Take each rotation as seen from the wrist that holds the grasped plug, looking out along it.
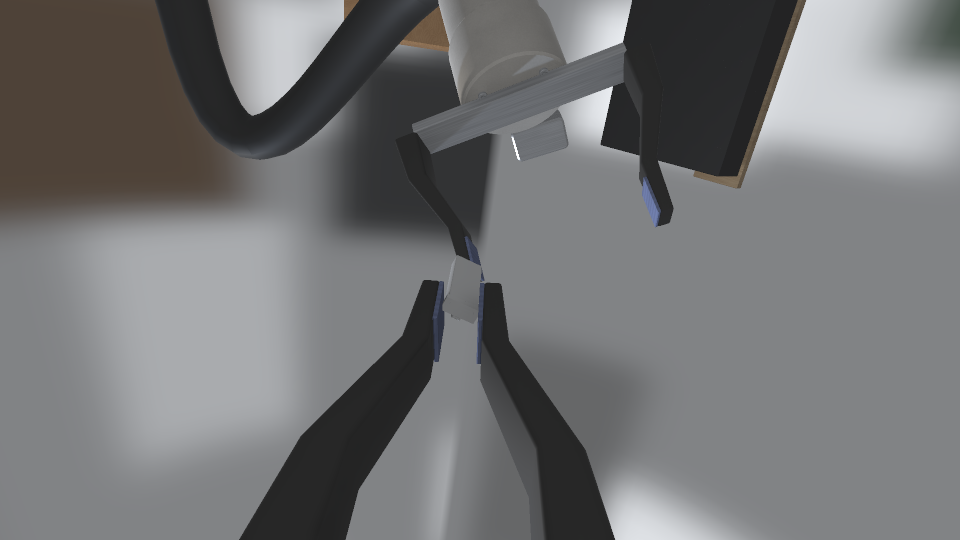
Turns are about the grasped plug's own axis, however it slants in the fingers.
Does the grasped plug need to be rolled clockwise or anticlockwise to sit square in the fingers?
Anticlockwise
